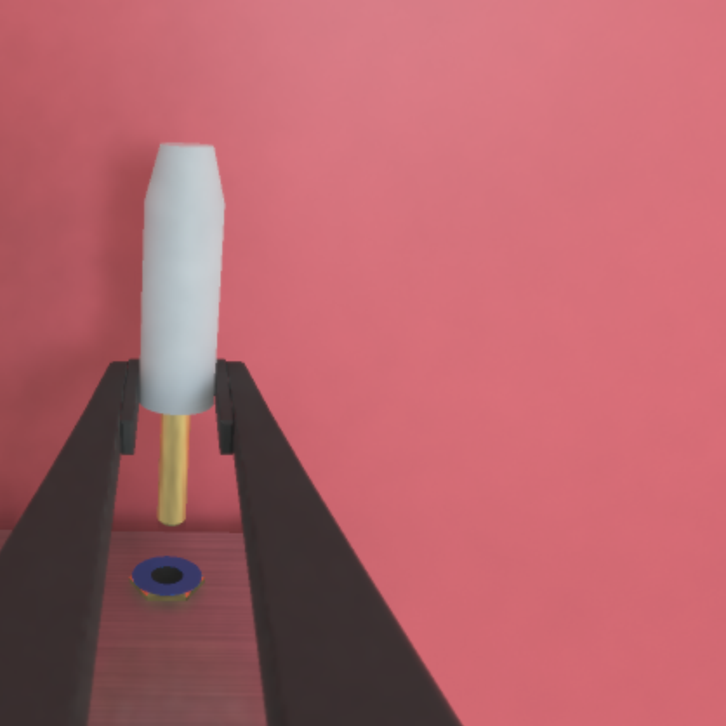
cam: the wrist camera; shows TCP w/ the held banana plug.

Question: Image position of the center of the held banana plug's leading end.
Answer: [171, 521]

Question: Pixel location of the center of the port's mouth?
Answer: [167, 575]

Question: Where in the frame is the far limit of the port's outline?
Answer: [167, 566]

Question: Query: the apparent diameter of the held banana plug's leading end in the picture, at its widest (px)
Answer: 20

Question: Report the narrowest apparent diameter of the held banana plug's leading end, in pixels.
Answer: 9

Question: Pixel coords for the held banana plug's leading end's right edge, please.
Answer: [181, 521]

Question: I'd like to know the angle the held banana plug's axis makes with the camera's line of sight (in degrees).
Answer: 62

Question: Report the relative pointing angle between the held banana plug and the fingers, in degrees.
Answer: 93

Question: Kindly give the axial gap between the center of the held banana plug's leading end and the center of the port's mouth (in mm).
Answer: 10.2

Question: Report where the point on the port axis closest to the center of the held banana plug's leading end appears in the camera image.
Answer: [167, 514]

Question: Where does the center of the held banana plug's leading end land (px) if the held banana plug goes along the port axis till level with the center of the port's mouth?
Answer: [170, 582]

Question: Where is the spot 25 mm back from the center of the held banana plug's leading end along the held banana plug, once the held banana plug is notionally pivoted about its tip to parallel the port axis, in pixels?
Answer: [173, 353]

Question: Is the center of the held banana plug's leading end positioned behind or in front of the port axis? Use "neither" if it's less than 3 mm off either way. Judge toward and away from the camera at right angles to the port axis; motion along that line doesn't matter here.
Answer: neither

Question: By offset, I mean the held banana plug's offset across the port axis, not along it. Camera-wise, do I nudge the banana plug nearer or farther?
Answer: farther

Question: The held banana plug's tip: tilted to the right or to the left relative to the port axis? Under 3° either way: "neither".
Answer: neither

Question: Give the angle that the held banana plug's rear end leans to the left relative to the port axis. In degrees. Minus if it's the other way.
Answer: -1

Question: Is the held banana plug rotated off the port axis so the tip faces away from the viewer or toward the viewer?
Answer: toward

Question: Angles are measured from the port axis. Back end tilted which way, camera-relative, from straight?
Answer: Away from the camera.
